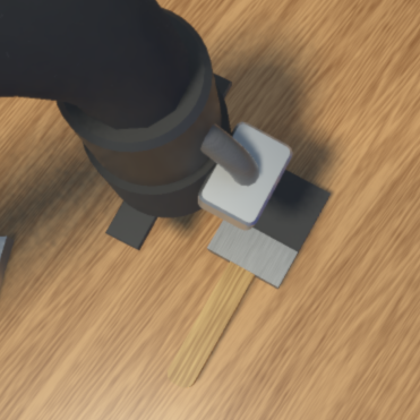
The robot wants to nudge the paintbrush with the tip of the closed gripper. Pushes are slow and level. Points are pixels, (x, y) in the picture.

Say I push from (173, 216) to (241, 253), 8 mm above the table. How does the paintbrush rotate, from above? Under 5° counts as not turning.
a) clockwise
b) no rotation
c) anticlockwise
b
